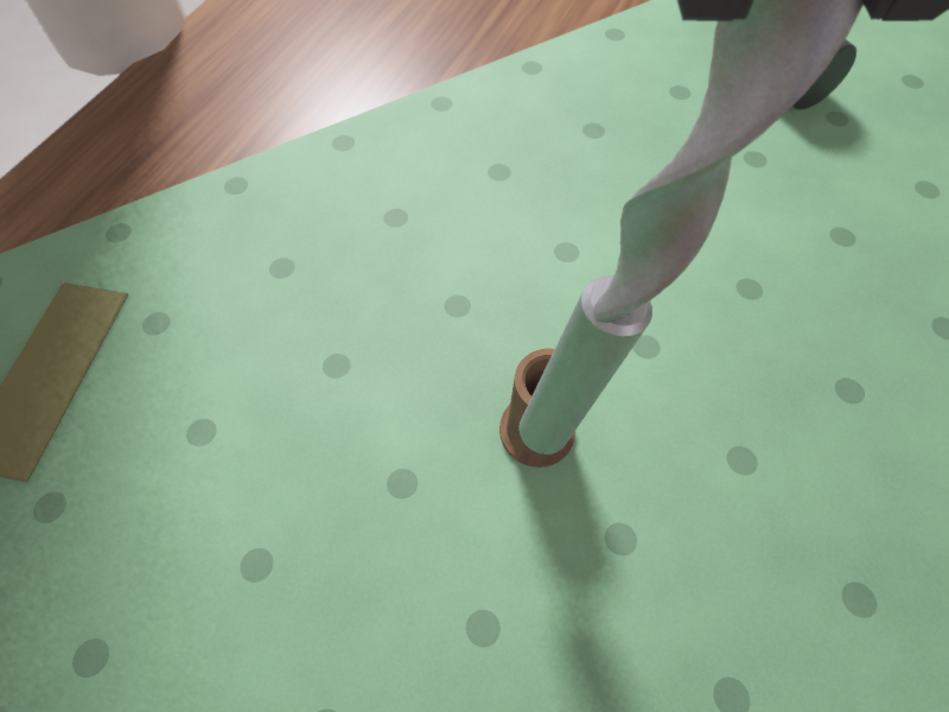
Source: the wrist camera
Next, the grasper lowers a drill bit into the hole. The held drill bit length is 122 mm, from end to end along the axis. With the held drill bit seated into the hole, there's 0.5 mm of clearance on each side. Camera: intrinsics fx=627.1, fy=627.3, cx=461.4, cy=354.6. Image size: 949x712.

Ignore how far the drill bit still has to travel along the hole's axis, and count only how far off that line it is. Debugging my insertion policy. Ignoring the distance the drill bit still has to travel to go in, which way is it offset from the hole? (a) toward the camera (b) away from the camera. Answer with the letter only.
a
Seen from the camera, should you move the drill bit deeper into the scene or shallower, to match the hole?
Deeper
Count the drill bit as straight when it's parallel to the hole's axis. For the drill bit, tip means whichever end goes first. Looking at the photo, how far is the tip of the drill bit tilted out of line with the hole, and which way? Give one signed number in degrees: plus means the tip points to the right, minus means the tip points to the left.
-6°
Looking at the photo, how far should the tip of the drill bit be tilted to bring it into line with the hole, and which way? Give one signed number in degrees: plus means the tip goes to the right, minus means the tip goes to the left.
6°
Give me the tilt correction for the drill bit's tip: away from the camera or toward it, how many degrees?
Away from the camera, 3°
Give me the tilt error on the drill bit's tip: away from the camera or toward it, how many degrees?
Toward the camera, 3°
